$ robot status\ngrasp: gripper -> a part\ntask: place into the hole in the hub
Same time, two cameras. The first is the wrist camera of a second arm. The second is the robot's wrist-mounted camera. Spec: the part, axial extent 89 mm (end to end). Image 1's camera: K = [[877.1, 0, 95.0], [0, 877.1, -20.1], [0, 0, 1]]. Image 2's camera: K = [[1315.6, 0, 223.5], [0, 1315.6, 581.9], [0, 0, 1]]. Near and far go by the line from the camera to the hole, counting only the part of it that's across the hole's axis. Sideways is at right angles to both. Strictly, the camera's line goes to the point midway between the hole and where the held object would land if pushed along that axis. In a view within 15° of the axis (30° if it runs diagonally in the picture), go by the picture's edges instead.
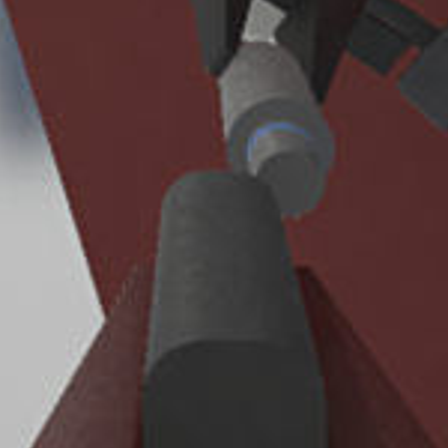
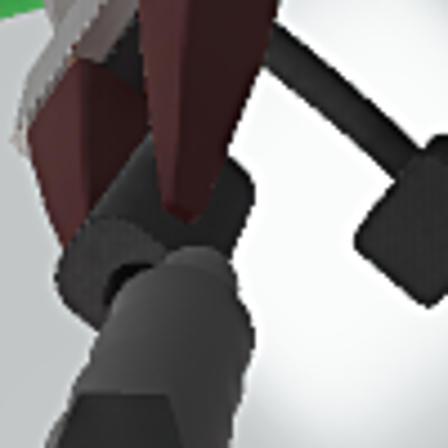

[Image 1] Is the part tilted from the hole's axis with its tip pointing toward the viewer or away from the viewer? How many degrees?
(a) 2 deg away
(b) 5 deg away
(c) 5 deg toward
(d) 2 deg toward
a
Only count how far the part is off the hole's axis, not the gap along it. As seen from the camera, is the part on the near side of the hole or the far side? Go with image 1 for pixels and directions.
near
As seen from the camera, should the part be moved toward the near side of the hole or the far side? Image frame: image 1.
far
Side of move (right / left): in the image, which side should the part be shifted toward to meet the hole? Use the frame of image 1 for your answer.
Left
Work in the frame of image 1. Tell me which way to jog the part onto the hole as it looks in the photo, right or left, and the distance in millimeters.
Left, 15.4 millimeters
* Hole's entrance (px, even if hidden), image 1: (220, 228)
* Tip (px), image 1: (289, 183)
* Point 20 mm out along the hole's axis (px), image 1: (218, 193)
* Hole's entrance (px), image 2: (142, 300)
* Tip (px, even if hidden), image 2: (199, 284)
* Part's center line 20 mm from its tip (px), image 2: (182, 331)
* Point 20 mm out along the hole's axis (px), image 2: (119, 342)
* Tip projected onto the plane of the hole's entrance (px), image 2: (209, 261)
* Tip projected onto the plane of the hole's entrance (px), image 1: (295, 203)
